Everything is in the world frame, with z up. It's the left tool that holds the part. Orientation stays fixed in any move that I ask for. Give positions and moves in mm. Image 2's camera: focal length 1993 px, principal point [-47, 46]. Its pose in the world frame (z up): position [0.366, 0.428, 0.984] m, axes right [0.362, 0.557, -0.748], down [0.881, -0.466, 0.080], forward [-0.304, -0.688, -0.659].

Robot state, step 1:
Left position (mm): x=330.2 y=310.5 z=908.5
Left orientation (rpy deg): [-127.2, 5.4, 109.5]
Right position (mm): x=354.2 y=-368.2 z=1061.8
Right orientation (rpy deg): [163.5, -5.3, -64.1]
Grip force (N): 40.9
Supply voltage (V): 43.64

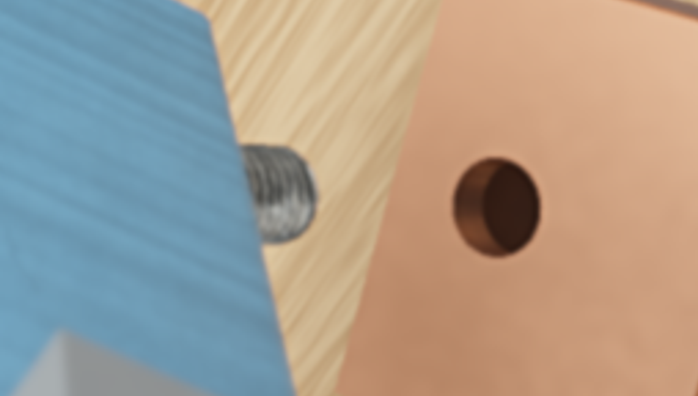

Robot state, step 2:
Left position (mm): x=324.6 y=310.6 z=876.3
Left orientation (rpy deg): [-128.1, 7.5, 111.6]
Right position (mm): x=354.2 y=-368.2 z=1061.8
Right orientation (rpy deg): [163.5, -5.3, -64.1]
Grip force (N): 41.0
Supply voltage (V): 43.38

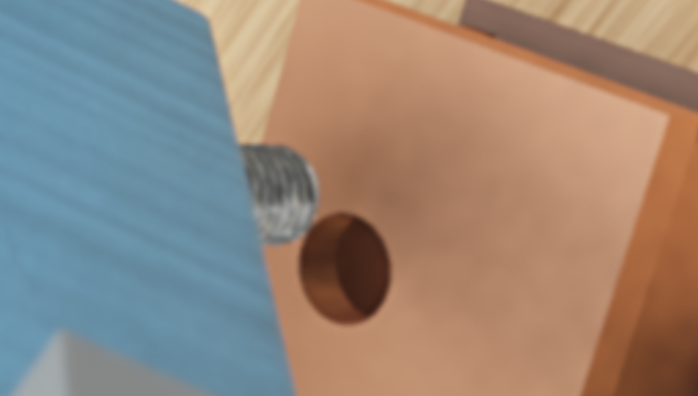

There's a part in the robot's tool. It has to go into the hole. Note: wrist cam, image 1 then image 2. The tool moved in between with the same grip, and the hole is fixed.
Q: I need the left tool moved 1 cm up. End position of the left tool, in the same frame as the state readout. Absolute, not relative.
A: x=324.6 y=310.6 z=886.3

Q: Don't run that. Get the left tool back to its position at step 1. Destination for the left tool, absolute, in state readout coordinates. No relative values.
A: x=330.2 y=310.5 z=908.5
